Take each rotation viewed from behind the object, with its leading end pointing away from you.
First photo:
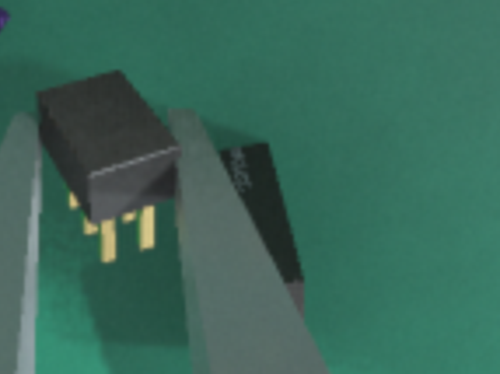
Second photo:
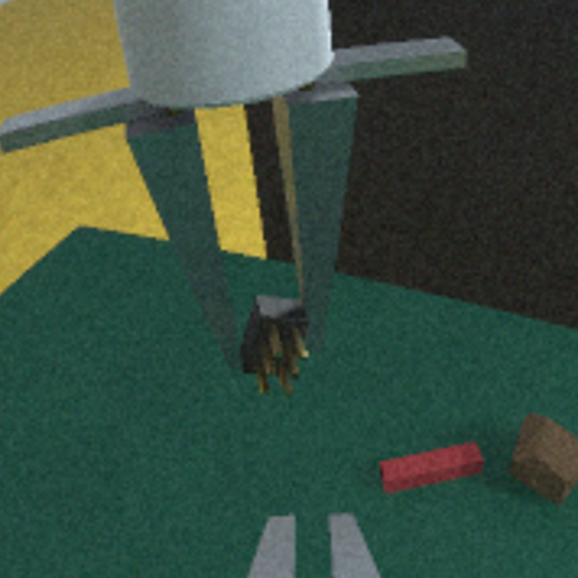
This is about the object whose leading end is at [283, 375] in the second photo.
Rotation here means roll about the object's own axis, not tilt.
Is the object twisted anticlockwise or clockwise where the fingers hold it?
Anticlockwise

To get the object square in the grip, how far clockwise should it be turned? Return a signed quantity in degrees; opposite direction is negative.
23
